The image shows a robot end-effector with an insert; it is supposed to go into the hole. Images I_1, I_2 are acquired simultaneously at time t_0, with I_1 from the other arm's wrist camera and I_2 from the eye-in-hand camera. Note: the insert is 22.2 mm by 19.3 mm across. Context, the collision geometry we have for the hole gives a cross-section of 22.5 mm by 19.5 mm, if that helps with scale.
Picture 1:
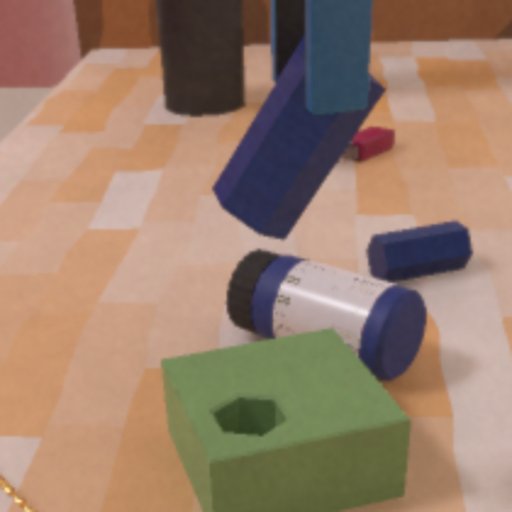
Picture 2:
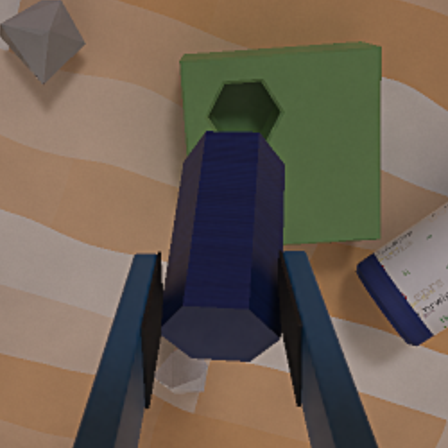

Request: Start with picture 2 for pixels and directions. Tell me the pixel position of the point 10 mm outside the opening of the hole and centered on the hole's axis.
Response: (246, 120)

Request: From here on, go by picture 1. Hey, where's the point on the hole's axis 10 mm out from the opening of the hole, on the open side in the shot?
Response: (248, 384)

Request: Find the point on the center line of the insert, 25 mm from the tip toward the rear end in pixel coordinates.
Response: (304, 126)

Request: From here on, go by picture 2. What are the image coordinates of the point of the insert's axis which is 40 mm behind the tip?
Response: (219, 325)

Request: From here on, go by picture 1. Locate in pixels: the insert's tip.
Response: (248, 214)

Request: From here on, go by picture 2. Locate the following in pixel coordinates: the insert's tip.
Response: (233, 163)

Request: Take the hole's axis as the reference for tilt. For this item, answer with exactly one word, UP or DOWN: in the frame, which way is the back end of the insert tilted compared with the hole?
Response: DOWN

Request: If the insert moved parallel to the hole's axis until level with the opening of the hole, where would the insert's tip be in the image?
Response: (228, 117)

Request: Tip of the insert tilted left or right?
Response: Right

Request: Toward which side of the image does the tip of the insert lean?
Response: Right

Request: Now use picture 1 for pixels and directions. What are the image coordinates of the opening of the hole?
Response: (249, 413)

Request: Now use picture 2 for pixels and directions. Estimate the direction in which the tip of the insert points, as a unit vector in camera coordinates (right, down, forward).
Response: [0.10, -0.76, 0.64]

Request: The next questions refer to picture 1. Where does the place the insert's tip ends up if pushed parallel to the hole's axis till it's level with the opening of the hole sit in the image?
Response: (256, 422)

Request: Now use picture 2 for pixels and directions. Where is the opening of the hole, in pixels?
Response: (244, 115)

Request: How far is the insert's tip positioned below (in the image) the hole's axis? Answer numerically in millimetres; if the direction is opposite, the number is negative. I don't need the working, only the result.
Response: 1
